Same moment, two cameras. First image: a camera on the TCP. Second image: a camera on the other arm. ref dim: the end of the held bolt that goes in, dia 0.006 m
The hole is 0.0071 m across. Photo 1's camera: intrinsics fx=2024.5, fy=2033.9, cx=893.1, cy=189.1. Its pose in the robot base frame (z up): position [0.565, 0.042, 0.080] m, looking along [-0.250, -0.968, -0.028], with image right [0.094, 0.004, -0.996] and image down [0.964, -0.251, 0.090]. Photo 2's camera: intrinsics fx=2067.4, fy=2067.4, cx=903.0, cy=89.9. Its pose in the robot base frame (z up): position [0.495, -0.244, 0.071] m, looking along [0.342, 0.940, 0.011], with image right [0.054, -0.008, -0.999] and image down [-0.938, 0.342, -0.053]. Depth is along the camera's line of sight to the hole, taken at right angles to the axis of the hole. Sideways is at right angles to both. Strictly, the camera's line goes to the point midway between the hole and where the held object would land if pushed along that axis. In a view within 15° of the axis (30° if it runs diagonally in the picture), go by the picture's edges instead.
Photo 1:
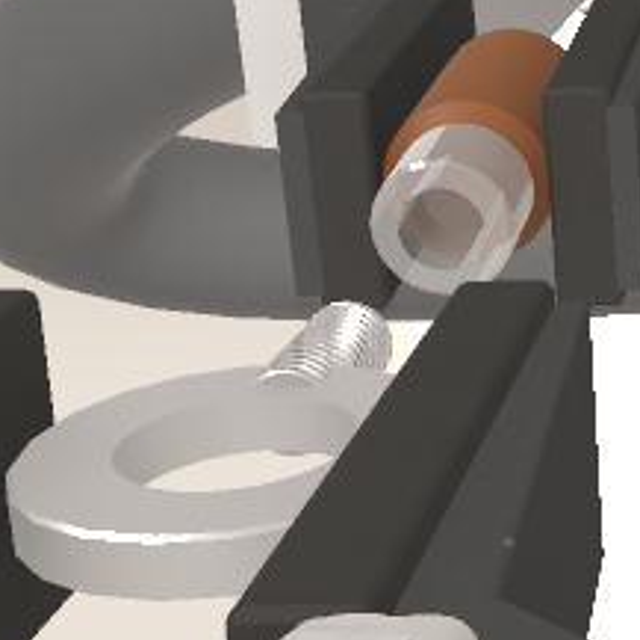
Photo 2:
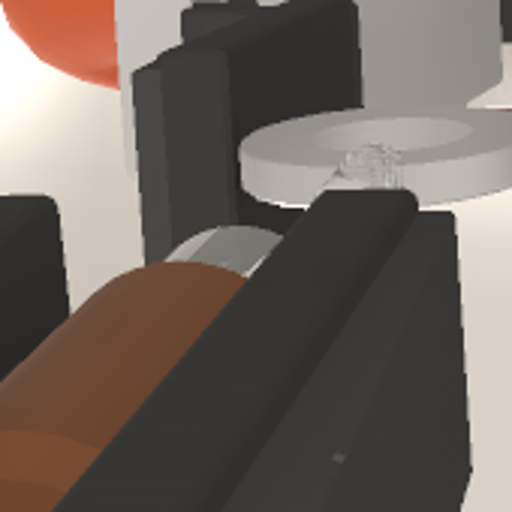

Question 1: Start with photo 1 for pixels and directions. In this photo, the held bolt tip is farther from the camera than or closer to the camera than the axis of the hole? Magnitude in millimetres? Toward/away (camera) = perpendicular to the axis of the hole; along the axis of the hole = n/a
Closer, 1.9 mm
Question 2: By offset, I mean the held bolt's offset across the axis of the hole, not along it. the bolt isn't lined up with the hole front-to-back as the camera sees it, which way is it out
forward, toward the camera
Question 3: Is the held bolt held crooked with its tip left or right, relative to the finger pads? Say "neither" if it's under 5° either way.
neither
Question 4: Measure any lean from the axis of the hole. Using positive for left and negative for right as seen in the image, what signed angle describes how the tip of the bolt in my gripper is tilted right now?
-4°
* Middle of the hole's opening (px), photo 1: (441, 229)
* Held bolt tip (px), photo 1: (351, 340)
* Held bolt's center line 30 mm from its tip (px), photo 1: (178, 541)
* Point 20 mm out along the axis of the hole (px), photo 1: (384, 328)
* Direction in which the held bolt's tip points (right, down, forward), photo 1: [0.05, -0.29, 0.96]
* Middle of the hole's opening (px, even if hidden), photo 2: (246, 312)
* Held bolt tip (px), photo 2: (348, 216)
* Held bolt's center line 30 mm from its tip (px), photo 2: (408, 132)
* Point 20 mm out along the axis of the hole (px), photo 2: (324, 216)
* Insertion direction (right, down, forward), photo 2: [0.03, 0.24, -0.97]
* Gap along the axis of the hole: 27.6 mm
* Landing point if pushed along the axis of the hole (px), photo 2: (245, 349)
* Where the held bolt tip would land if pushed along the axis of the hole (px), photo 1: (436, 201)
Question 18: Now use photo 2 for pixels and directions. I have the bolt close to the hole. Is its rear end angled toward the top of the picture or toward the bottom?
Bottom
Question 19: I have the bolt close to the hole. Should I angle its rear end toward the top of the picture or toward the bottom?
Top
